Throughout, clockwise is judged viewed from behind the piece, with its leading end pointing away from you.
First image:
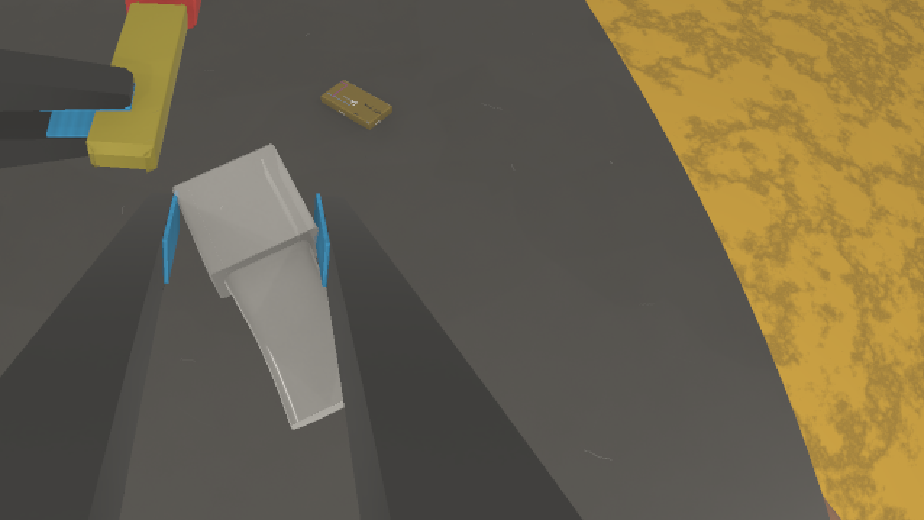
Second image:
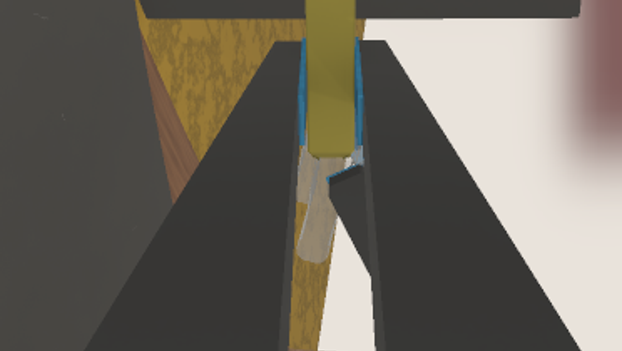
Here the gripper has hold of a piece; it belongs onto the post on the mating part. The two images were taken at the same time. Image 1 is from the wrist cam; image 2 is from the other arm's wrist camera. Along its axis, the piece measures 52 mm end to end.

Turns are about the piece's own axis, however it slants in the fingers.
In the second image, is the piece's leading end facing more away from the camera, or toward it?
toward

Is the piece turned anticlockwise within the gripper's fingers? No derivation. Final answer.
yes

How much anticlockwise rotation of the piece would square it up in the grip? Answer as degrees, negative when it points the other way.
-9
